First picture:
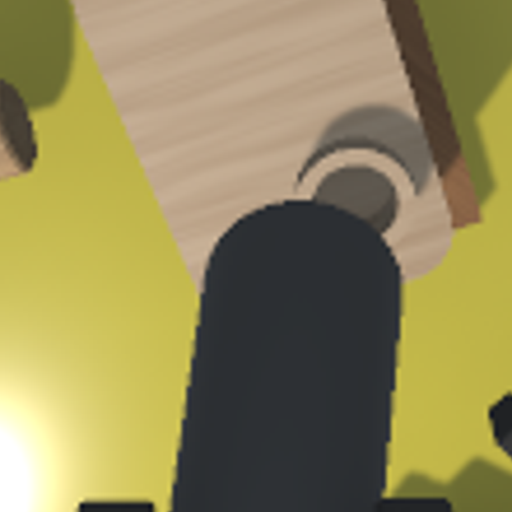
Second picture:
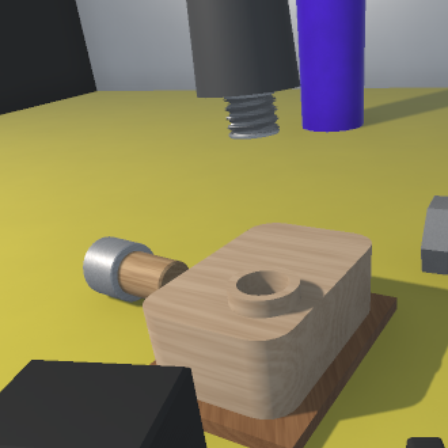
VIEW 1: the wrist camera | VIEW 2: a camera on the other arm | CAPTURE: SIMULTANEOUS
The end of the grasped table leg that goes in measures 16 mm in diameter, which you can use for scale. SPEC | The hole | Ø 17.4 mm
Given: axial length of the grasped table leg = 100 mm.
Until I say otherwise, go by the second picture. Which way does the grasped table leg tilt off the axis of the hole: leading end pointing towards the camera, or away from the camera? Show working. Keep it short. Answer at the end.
If it were straight, the grasped table leg would be seen about 79° from end-on
It's seen about 82° from end-on
Its rear end leans 82 - 79 = 3° away from the camera, so its leading end points towards the camera
Final answer: Towards

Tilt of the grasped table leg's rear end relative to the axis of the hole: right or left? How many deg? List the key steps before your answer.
Leading end at (254, 134)
30 mm back along its center line: (239, 18)
If it were straight, that would be at (243, 18)
The difference has a component of 4.3 px left
At about 3.69 px/mm, that's 4.3 / 3.69 = 1.2 mm
Its rear end leans asin(1.2 / 30) = 2° that way, so its leading end points right
Final answer: 2° left

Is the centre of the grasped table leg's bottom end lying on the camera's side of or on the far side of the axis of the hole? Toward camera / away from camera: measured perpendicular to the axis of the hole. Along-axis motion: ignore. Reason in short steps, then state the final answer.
The second picture: leading end at (254, 134), hole at (263, 282)
The first picture: leading end at (307, 256), hole at (355, 205)
Let g be the gap along the axis, d the offset away from the second picture's camera, and s the offset to the right in the second picture
s ≈ 1.7 mm
In the second picture it looks 44.4 mm out along the axis: 0.89 g + 0.45 d = 44.4
In the first picture it looks 7.0 mm out along the axis: 0.41 g - 0.66 d - 0.63 s = 7.0
Solving: g = 42.7 mm, d = 14.3 mm
Final answer: Far side

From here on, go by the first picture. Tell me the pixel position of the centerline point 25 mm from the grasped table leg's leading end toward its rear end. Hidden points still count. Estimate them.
(297, 335)

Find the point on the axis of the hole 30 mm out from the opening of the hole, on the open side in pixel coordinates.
(364, 275)

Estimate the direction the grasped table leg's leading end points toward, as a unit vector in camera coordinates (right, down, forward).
[0.08, -0.44, 0.89]

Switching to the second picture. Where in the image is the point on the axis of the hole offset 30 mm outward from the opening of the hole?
(254, 190)

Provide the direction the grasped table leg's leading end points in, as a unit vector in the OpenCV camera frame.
[0.09, 0.87, 0.49]

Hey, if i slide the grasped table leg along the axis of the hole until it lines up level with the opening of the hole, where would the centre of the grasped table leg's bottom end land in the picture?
(266, 263)

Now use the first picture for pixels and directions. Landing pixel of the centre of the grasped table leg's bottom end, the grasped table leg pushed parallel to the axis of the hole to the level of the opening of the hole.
(303, 158)

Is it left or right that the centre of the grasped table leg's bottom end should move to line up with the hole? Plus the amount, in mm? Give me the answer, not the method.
9.3 mm right

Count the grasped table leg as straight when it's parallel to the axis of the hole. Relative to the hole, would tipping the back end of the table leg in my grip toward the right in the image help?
Yes
